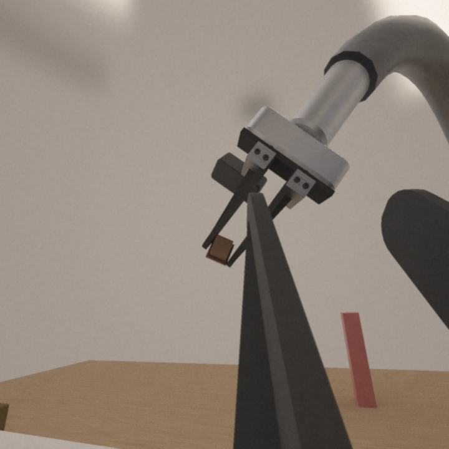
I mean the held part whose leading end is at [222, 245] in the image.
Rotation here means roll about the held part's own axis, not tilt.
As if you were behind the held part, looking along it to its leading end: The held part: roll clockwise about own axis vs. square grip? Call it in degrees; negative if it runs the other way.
13.2
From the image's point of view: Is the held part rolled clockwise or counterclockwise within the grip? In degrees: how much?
counterclockwise, 13.2 degrees
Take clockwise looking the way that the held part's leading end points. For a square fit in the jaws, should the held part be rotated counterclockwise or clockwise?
counterclockwise
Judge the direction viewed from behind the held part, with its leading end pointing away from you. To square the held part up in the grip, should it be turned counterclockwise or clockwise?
counterclockwise
